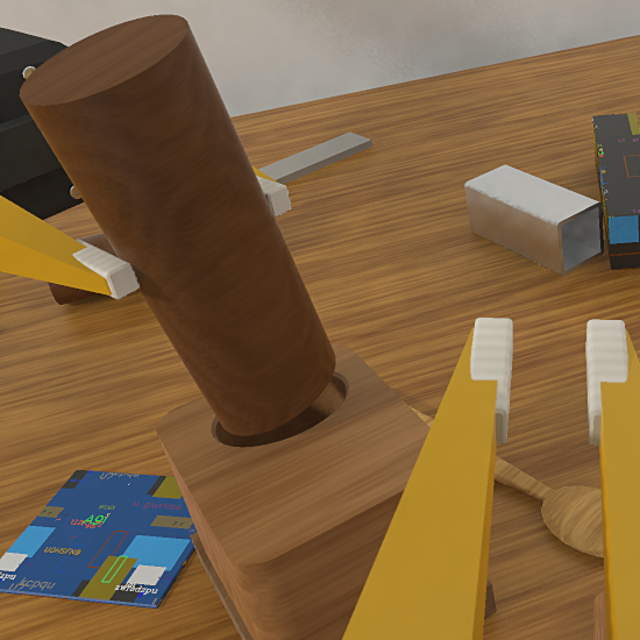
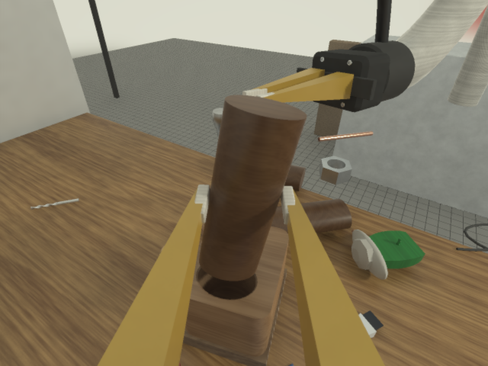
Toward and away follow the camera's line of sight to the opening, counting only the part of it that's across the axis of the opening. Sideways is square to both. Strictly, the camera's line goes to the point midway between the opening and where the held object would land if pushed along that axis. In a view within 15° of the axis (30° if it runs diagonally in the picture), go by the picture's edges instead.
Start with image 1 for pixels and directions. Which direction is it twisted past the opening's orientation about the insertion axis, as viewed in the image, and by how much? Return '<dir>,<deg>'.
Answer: counterclockwise,16.6
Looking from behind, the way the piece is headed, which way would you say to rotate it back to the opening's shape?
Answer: Clockwise.
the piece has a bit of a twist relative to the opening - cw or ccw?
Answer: ccw
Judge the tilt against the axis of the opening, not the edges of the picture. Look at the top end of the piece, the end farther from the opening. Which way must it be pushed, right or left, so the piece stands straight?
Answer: Right
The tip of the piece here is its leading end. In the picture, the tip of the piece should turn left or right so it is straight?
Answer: left
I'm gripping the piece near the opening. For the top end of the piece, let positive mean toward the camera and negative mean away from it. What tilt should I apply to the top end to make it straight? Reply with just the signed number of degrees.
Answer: -8.4
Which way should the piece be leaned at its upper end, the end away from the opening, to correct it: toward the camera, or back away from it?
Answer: Back away from it
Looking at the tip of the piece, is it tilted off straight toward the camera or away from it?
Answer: Away
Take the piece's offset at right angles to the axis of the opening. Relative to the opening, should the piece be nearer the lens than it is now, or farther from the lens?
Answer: Farther
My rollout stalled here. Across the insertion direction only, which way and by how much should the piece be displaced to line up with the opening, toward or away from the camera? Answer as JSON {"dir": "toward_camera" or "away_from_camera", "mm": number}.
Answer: {"dir": "away_from_camera", "mm": 4.2}
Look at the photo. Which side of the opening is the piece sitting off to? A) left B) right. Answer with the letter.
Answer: B
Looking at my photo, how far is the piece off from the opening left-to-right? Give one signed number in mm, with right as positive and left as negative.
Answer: +1.0 mm
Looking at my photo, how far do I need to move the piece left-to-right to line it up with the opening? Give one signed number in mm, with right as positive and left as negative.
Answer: -1.0 mm
